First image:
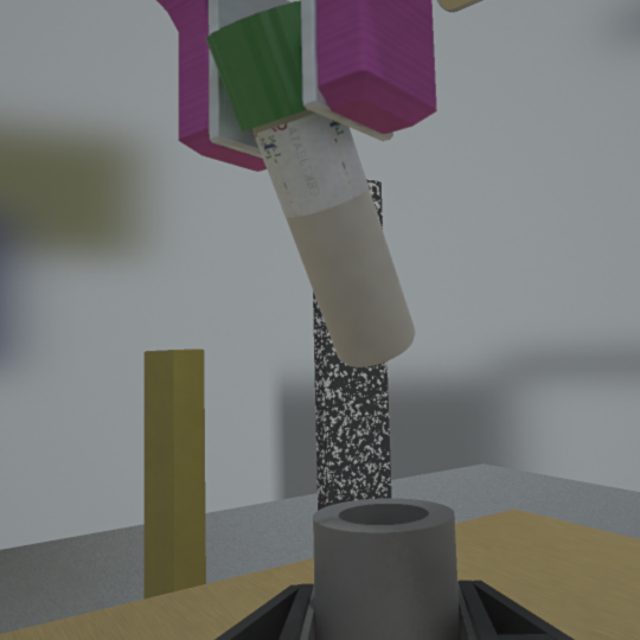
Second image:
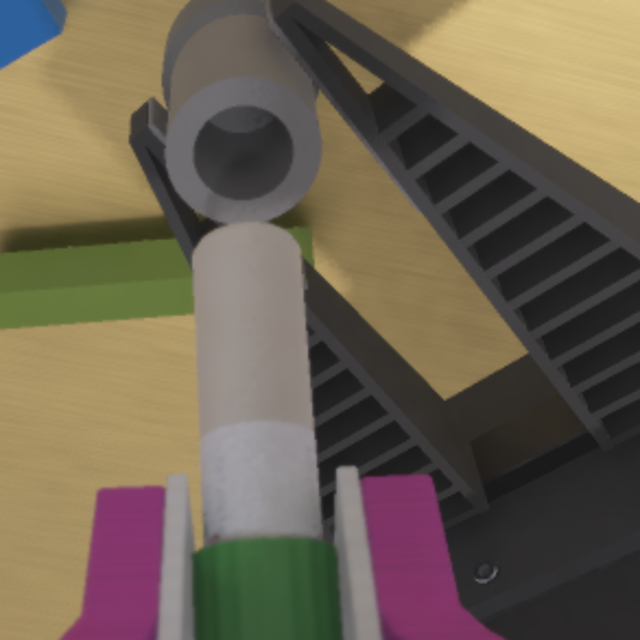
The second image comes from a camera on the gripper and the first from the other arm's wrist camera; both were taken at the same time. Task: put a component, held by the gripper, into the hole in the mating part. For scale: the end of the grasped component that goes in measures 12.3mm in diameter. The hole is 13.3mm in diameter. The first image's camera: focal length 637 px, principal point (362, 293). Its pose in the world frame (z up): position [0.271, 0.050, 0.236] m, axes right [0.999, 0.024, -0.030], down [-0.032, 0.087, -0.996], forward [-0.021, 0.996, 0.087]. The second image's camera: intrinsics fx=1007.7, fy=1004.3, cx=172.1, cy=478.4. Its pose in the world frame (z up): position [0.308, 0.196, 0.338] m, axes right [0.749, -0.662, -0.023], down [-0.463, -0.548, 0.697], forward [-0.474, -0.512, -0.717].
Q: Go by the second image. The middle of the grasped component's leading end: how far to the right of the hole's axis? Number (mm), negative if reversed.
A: 0
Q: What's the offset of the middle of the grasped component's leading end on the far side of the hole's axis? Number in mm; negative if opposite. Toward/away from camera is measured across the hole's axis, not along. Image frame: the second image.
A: 0
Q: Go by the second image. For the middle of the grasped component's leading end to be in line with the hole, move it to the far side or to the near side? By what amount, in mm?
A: 0 mm
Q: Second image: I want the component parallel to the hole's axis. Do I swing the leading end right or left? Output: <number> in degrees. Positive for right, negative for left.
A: +1
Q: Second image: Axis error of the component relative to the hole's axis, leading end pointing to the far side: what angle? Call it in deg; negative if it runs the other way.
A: -29
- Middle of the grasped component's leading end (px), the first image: (378, 348)
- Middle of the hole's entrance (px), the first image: (383, 513)
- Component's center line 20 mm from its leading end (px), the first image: (334, 224)
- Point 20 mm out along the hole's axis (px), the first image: (378, 375)
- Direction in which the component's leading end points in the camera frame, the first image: [0.31, 0.90, 0.31]
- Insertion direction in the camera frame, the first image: [0.03, 0.99, -0.11]
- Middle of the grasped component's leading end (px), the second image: (245, 248)
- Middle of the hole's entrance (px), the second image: (243, 154)
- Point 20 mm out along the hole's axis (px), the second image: (245, 231)
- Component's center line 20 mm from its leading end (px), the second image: (255, 410)
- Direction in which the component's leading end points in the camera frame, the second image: [-0.03, -0.95, 0.30]
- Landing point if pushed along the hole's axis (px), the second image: (242, 153)
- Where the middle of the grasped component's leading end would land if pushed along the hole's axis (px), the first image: (383, 513)
